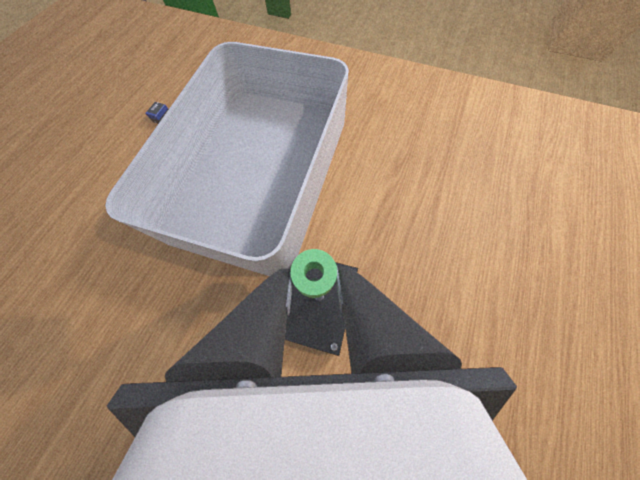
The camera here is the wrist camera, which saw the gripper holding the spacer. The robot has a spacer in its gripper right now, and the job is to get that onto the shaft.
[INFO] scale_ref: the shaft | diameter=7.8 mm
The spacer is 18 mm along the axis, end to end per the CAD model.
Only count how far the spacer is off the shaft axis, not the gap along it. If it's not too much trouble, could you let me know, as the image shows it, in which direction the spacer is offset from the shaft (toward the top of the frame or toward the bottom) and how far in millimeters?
Toward the top of the frame, 4 mm
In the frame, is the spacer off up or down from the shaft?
up
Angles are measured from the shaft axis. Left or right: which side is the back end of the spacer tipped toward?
Right
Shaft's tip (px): (315, 284)
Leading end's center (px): (314, 277)
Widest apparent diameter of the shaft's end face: 14 px
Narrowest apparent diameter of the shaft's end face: 13 px
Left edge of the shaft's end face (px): (308, 284)
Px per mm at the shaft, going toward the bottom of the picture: 1.8
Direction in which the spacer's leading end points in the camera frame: [-0.01, 0.32, 0.95]
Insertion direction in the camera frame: [0.04, 0.34, 0.94]
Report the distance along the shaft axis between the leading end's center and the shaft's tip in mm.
Can't tell exactly when looking along the axis: probably 0 to 7 mm. A look from the side would help.
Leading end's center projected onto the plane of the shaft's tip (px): (314, 278)
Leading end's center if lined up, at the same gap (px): (314, 283)
